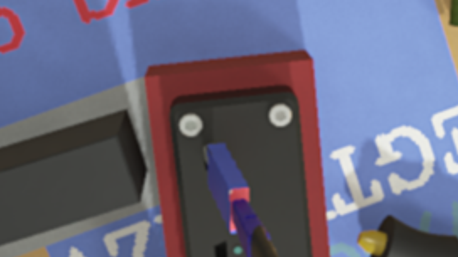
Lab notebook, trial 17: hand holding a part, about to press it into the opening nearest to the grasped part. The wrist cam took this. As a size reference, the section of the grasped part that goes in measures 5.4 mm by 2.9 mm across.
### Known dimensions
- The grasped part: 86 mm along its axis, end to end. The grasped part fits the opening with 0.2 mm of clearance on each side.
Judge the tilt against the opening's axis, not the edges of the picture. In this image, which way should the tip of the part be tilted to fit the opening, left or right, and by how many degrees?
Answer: Right, 10 degrees

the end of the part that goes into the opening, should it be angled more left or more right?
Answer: right

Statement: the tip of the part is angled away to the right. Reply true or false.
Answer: false

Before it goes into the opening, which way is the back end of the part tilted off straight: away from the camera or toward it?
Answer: The back end is tilted 8° away from the camera.

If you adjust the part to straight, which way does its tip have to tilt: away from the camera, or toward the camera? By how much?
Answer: Away from the camera, 8 degrees

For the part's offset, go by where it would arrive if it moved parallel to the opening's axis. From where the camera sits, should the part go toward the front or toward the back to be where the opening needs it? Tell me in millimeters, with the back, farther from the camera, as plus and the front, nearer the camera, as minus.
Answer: +3.3 mm

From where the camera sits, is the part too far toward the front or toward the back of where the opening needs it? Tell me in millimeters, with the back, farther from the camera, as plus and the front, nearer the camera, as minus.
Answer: -3.3 mm
